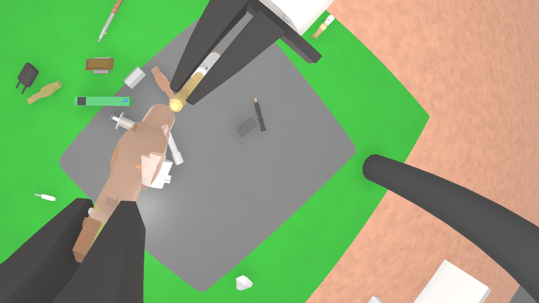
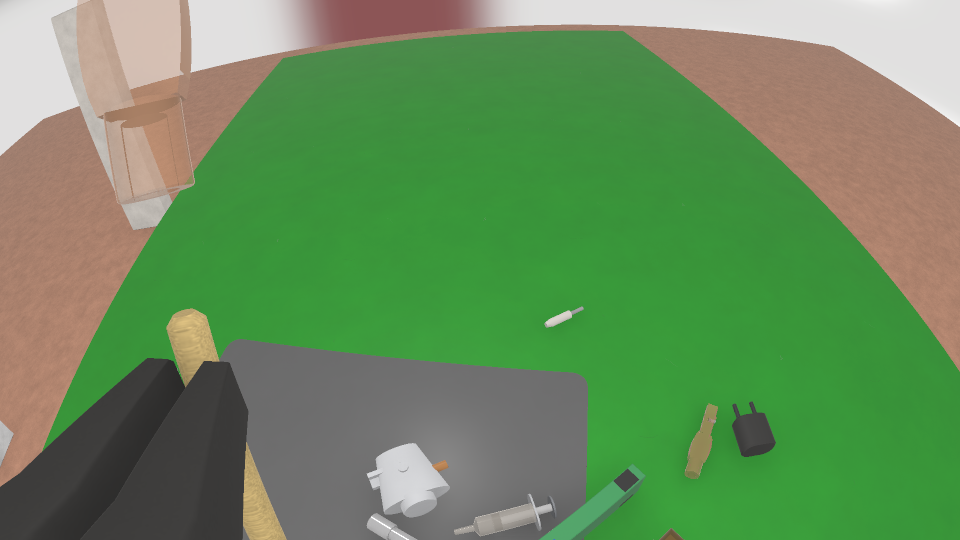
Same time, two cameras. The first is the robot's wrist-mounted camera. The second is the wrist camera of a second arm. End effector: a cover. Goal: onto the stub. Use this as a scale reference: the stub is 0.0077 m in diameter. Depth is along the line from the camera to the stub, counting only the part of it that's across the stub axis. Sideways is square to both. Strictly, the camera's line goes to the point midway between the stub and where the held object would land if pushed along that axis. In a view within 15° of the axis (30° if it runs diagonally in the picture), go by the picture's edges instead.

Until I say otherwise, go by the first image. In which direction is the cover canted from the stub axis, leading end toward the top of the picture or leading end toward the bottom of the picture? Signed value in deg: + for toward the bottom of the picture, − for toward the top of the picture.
-7
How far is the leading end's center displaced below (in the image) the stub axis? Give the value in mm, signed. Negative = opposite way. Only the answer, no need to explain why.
-3
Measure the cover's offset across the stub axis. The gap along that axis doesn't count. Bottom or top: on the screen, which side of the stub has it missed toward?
top
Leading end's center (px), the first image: (161, 115)
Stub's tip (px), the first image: (174, 106)
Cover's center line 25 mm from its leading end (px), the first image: (144, 147)
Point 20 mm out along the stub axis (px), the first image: (163, 121)
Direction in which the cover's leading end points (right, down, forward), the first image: [-0.01, -0.61, 0.79]
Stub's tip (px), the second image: (183, 313)
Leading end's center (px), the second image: (156, 194)
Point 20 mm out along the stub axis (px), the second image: (157, 198)
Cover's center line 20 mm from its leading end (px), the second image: (138, 74)
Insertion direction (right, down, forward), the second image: [0.10, 0.95, 0.30]
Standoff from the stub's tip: 21 mm
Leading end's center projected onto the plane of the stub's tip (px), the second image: (185, 318)
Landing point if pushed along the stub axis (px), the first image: (174, 100)
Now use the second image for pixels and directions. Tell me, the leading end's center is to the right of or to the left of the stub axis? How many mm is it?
0 mm
